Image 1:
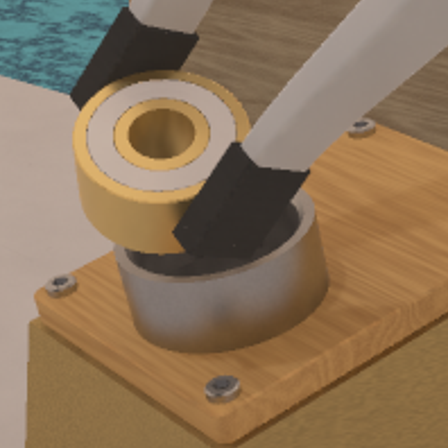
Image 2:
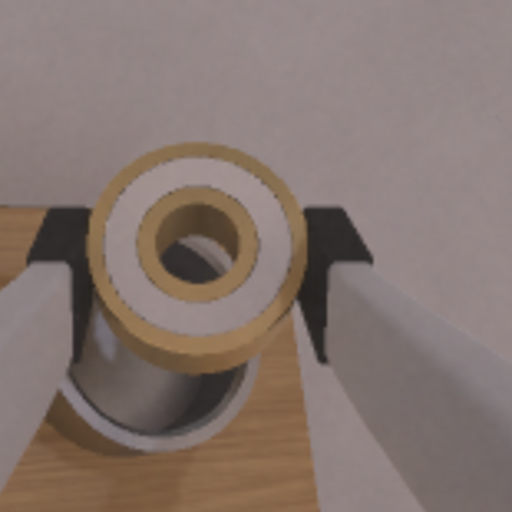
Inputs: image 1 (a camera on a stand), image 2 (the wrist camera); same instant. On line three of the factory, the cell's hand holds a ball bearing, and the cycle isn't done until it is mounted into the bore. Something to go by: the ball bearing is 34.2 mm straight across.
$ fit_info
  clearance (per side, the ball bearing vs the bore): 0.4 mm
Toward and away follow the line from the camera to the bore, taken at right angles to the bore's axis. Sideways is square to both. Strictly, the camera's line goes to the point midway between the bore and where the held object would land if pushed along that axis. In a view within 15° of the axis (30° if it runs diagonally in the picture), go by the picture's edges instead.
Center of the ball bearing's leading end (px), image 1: [165, 185]
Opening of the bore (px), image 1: [213, 227]
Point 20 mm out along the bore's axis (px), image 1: [192, 140]
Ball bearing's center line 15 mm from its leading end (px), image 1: [161, 135]
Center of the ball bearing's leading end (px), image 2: [195, 272]
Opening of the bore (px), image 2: [158, 329]
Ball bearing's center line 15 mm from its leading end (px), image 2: [197, 244]
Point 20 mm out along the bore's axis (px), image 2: [209, 306]
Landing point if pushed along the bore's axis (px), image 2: [165, 288]
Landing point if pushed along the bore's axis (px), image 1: [179, 239]
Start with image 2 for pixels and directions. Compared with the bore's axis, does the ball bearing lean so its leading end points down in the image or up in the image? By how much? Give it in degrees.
Down, 13 deg
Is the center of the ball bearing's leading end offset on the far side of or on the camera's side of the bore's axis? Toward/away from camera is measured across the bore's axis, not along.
Far side
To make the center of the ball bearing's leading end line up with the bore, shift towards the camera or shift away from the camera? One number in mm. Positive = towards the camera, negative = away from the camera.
4.7
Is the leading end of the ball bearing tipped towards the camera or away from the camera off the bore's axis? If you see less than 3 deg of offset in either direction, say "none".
Away
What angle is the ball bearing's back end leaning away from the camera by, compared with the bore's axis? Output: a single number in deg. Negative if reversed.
-21
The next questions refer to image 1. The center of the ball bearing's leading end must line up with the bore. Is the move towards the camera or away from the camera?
Away
